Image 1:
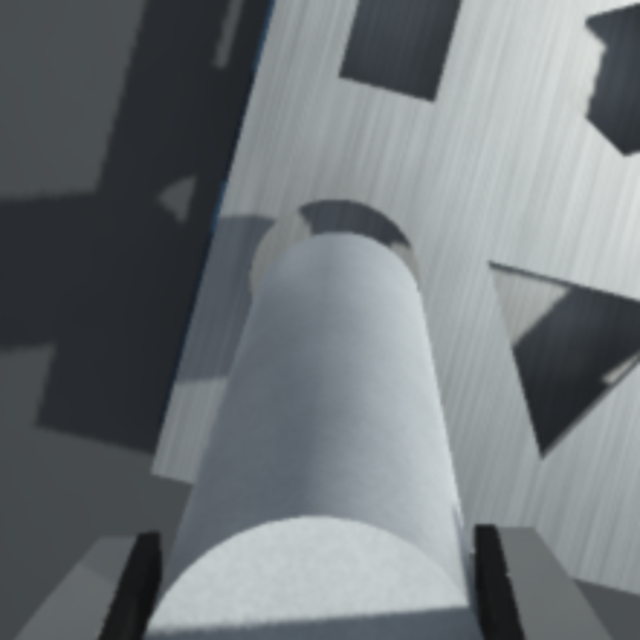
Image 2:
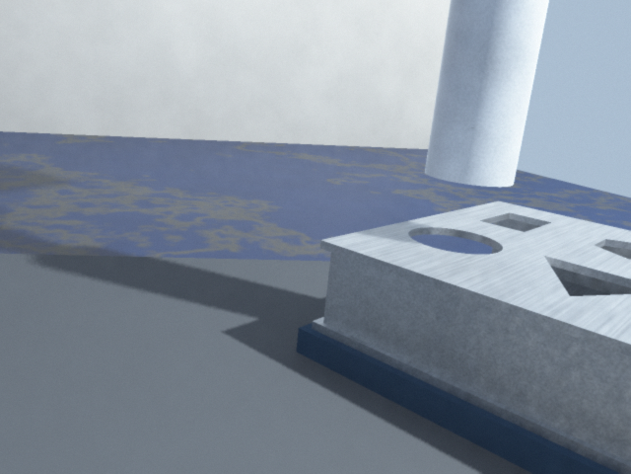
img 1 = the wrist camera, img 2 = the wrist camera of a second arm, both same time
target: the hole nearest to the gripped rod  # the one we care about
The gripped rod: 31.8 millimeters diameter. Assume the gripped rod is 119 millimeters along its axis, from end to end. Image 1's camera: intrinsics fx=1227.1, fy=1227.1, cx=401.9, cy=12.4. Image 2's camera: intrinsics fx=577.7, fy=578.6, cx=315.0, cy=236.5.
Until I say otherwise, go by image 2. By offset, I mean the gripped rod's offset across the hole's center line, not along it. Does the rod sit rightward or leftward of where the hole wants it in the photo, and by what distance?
Rightward, 1 mm
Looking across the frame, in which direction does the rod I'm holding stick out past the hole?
To the right.
